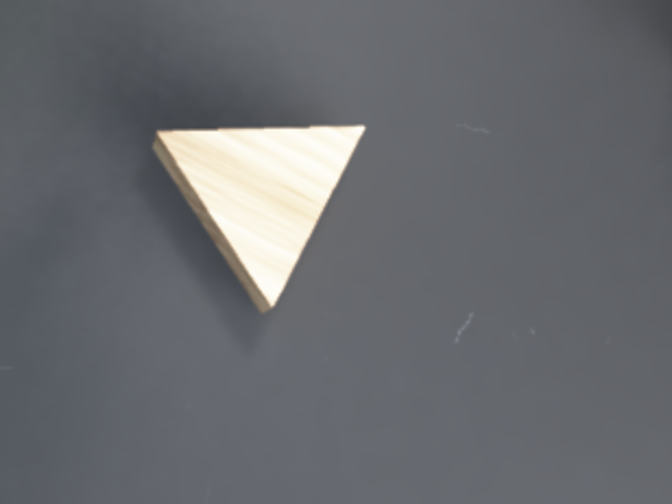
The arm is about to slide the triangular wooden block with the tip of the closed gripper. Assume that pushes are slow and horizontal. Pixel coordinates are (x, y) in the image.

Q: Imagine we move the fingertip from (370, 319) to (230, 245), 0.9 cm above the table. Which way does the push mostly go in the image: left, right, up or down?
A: left

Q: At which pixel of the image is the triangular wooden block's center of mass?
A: (259, 194)

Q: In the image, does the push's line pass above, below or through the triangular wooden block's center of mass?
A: Below it

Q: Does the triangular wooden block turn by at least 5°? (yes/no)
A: yes
